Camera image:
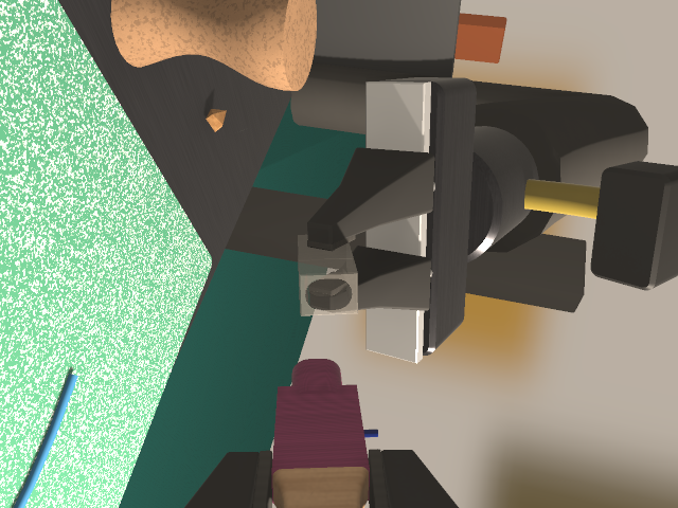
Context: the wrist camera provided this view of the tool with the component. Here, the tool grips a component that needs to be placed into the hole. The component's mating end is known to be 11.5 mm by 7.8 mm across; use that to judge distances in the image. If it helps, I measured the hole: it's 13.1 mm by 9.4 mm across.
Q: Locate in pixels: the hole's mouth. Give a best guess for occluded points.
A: (328, 294)
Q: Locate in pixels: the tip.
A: (316, 372)
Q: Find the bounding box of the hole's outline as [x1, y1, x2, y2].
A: [305, 278, 351, 310]
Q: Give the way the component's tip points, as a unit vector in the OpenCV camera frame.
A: [-0.06, -0.34, 0.94]
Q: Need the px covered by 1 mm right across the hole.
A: 3.6
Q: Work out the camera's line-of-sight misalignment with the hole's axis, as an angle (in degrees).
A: 22.4°
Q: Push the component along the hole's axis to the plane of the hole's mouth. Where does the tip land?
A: (312, 320)
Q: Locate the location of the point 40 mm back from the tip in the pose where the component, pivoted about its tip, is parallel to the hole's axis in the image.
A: (324, 488)
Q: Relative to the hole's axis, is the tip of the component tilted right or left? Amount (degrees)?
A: Right, 1.0°
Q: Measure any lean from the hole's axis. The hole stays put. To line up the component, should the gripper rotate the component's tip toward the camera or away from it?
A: Rotate the tip 1.7° away from the camera.
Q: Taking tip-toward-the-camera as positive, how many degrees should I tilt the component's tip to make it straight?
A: -1.7 degrees
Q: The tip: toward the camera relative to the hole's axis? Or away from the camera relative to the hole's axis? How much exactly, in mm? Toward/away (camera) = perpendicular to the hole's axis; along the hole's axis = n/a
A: Away, 7.2 mm
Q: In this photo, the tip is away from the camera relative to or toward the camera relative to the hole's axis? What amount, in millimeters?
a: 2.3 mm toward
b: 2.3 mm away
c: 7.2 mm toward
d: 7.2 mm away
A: d
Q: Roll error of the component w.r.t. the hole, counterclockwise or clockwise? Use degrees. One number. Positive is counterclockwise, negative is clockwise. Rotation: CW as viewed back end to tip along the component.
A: -1.2
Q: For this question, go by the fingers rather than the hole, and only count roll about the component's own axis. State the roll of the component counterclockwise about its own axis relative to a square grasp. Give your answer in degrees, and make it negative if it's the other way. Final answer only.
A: 0.0
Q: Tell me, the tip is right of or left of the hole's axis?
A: Left
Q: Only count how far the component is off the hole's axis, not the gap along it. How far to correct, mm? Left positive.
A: -5.2 mm
